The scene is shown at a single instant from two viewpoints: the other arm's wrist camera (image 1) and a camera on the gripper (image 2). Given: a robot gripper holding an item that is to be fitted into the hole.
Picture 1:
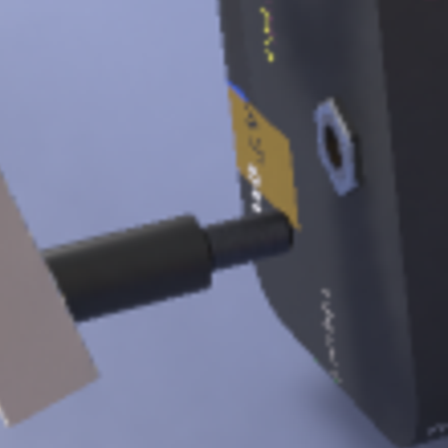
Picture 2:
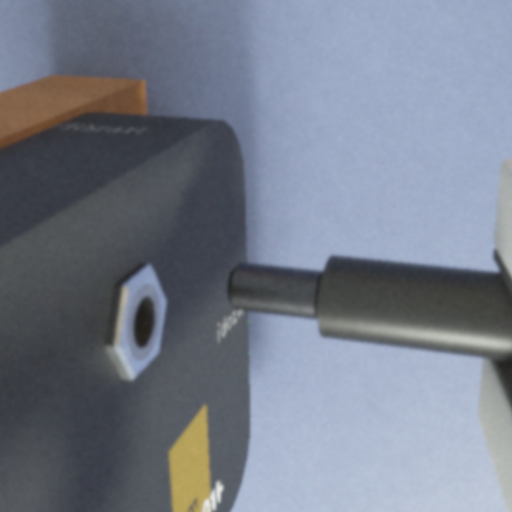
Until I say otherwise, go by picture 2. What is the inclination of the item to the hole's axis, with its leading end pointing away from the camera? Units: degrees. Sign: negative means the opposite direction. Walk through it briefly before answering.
If it were straight, the item would be seen about 71° from end-on
It's seen about 71° from end-on
Its tail end leans 71 - 71 = 0°
=> 0
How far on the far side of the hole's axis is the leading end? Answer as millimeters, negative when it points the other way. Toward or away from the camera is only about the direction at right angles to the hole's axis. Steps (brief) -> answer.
Picture 2: leading end at [233, 285], hole at [144, 322]
Picture 1: leading end at [288, 229], hole at [333, 147]
Let g be the gap along the axis, d the offset away from picture 2's camera, and s the offset downward in picture 2
s ≈ -5.2 mm
In picture 2 it looks 9.2 mm out along the axis: 0.91 g + 0.41 d + 0.01 s = 9.2
In picture 1 it looks 8.1 mm across the axis (down is positive): 0.65 d - 0.76 s = 8.1
Solving: g = 7.3 mm, d = 6.4 mm
=> 6.4
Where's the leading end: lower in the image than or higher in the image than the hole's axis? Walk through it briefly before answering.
Leading end at [233, 285], hole at [144, 322]
Gap along the axis ≈ 7.3 mm
Pushed straight in, it lands at [172, 278]
Its miss has a component of 46.8 px up in the image
Scale that way ≈ 9.05 px/mm
Offset = 46.8 / 9.05 = 5.2 mm
=> higher
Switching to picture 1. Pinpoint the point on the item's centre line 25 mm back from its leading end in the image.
[81, 281]
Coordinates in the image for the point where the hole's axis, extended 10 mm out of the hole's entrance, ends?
[253, 167]
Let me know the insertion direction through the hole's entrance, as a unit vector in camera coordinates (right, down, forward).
[0.88, -0.20, 0.42]
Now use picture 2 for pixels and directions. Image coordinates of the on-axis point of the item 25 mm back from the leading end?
[457, 311]
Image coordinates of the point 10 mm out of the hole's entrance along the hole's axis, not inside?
[232, 333]
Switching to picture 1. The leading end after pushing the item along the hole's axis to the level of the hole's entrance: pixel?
[345, 214]
